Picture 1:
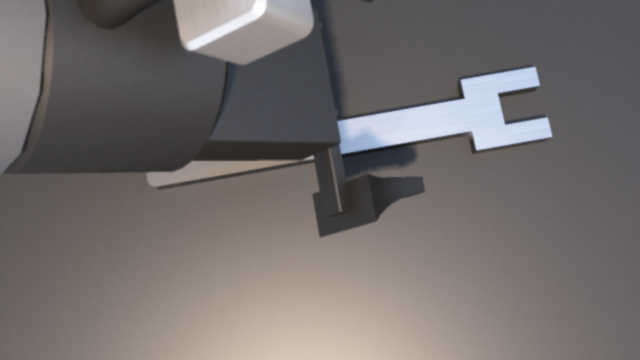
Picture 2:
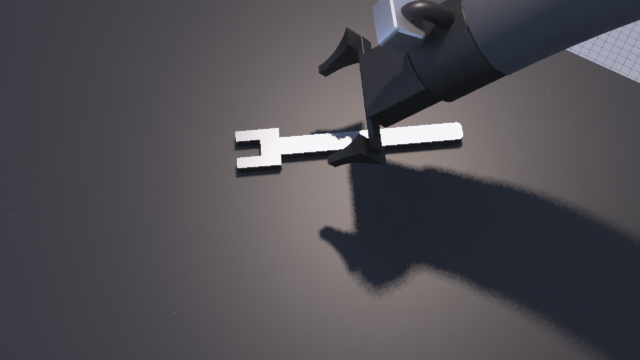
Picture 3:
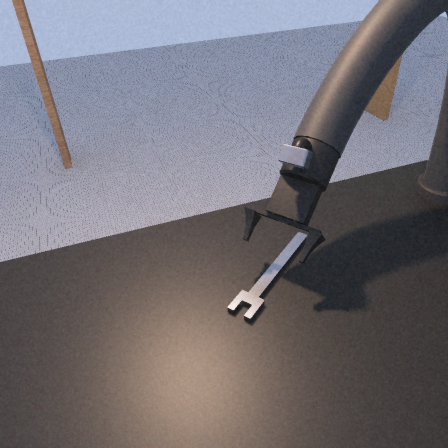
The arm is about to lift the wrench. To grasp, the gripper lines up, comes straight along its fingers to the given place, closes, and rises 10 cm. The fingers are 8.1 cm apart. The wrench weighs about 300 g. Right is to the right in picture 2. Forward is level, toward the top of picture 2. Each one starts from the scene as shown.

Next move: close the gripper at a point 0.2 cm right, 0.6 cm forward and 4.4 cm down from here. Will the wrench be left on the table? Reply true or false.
true

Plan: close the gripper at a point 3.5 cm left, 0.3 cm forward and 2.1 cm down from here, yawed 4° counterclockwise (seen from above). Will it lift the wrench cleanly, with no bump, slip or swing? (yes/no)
no

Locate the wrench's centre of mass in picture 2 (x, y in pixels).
[339, 143]

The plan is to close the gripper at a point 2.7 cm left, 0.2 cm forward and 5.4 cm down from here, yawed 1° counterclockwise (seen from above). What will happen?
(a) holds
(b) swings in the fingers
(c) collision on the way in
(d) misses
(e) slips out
a

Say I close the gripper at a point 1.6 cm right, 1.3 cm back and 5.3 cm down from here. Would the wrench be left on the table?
No

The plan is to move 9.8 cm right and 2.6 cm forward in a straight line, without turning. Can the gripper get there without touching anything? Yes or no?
Yes
